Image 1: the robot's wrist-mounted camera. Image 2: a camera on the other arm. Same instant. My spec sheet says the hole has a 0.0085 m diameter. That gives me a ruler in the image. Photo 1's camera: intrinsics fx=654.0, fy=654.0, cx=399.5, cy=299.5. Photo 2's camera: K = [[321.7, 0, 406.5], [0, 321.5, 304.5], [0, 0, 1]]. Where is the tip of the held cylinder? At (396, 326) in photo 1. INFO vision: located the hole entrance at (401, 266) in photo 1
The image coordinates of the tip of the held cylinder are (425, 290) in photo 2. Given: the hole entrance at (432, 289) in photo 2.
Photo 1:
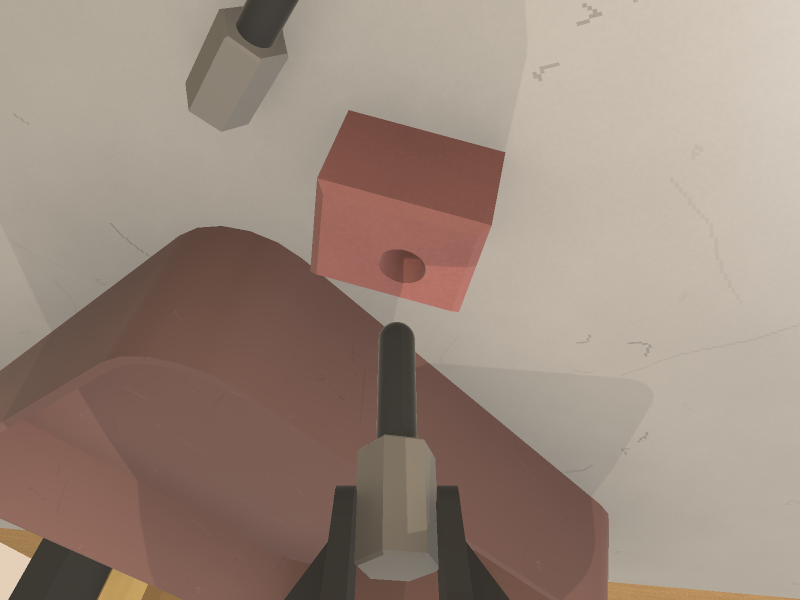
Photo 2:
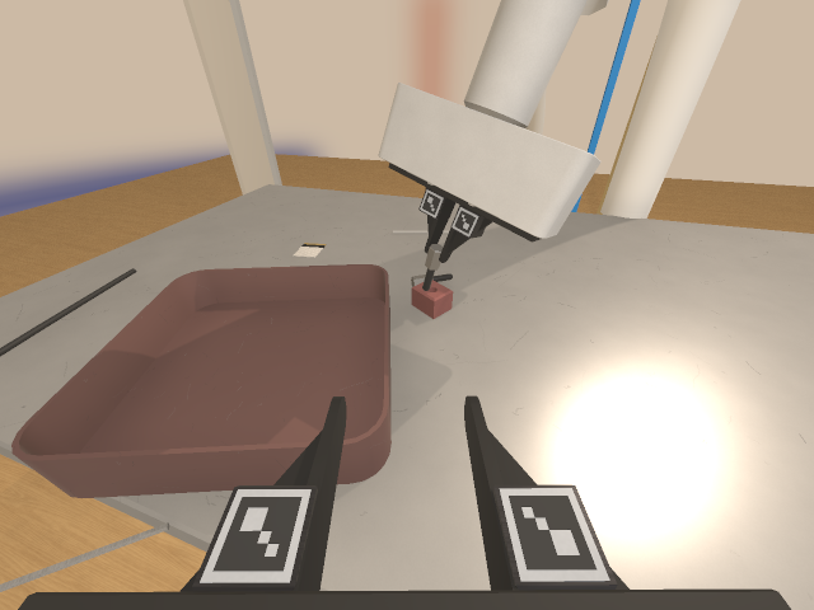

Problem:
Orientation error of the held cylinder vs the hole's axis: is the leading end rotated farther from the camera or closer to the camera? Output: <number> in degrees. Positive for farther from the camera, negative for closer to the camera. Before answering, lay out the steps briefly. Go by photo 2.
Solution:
If it were straight, the held cylinder would be seen about 57° from end-on
It's seen about 51° from end-on
Its back end leans 57 - 51 = 6° closer to the camera, so its leading end points farther from the camera
=> 6

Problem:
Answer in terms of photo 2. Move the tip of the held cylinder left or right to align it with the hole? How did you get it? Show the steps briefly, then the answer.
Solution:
Leading end at (425, 290), hole at (432, 289)
Gap along the axis ≈ 5.1 mm
Pushed straight in, it lands at (425, 295)
Its miss has a component of 7.0 px left
Scale that way ≈ 1.16 px/mm
Offset = 7.0 / 1.16 = 6.0 mm
=> right

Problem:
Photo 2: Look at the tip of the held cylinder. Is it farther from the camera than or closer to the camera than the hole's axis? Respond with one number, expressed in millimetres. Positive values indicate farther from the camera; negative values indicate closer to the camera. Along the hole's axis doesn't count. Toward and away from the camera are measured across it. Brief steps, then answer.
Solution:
Photo 2: leading end at (425, 290), hole at (432, 289)
Photo 1: leading end at (396, 326), hole at (401, 266)
Let g be the gap along the axis, d the offset away from photo 2's camera, and s the offset to the right in photo 2
s ≈ -6.0 mm
In photo 2 it looks -0.5 mm out along the axis: 0.84 g + 0.55 d + 0.01 s = -0.5
In photo 1 it looks 10.6 mm out along the axis: 0.75 g - 0.45 d - 0.49 s = 10.6
Solving: g = 5.1 mm, d = -8.6 mm
=> -8.6

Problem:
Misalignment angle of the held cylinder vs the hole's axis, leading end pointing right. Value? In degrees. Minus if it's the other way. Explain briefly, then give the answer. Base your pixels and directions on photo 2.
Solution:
Leading end at (425, 290)
30 mm back along its center line: (433, 261)
If it were straight, that would be at (426, 258)
The difference has a component of 7.2 px right
At about 1.27 px/mm, that's 7.2 / 1.27 = 5.7 mm
Its back end leans asin(5.7 / 30) = 11° that way, so its leading end points left
=> -11
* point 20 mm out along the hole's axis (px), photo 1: (374, 359)
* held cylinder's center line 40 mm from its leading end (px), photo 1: (396, 547)
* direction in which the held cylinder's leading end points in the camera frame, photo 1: [0.00, -0.75, 0.66]
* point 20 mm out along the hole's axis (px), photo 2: (433, 269)
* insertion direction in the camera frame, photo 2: [0.01, 0.81, 0.59]
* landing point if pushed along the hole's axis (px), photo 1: (402, 304)
